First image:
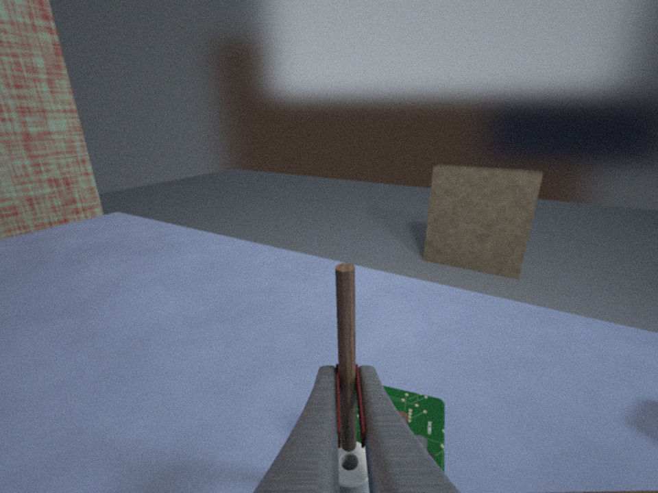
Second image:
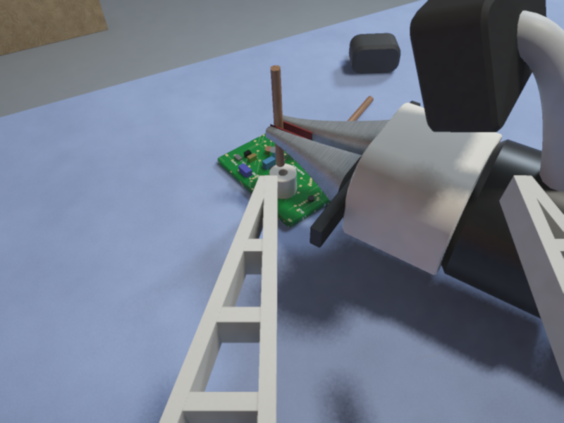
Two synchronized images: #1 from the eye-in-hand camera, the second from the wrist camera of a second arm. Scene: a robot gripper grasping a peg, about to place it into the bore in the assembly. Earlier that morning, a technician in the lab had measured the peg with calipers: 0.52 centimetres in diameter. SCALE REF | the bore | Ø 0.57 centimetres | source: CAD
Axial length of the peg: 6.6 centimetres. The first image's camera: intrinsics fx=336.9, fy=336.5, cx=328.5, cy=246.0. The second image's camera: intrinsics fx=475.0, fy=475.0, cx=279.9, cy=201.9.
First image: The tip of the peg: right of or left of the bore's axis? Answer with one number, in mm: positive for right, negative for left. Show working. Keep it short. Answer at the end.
Tip at (348, 444), bore at (348, 461)
Gap along the axis ≈ 6.1 mm
Pushed straight in, it lands at (348, 457)
Its miss has a component of 0.6 px left
Scale that way ≈ 2.97 px/mm
Offset = 0.6 / 2.97 = 0.2 mm
=> -0.2

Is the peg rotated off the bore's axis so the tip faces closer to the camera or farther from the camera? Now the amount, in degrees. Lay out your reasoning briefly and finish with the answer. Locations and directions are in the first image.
Tip at (348, 444)
50 mm back along its center line: (346, 317)
If it were straight, that would be at (352, 316)
The difference has a component of 1.4 px closer to the camera
At about 2.02 px/mm, that's 1.4 / 2.02 = 0.7 mm
Its rear end leans asin(0.7 / 50) = 1° that way, so its tip points farther from the camera
=> Farther, 1°

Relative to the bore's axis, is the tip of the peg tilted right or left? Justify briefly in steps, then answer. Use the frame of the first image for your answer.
Tip at (348, 444)
50 mm back along its center line: (346, 317)
If it were straight, that would be at (352, 316)
The difference has a component of 6.1 px left
At about 3.61 px/mm, that's 6.1 / 3.61 = 1.7 mm
Its rear end leans asin(1.7 / 50) = 2° that way, so its tip points right
=> Right

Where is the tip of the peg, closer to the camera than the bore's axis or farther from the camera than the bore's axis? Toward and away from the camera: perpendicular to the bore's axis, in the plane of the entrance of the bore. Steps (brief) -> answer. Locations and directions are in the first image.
The first image: tip at (348, 444), bore at (348, 461)
The second image: tip at (280, 164), bore at (282, 172)
Let g be the gap along the axis, d the offset away from the first image's camera, and s the offset to the right in the first image
s ≈ -0.2 mm
In the first image it looks 4.7 mm out along the axis: 0.59 g + 0.81 d = 4.7
In the second image it looks -1.2 mm across the axis (right is positive): -0.78 d + 0.63 s = -1.2
Solving: g = 6.1 mm, d = 1.4 mm
=> Farther
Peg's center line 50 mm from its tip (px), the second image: (276, 94)
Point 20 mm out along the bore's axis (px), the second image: (282, 146)
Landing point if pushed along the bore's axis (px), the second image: (280, 171)

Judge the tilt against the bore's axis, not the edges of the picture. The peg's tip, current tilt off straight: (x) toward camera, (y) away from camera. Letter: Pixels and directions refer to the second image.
y

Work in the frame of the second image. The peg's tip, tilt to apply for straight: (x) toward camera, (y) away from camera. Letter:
x
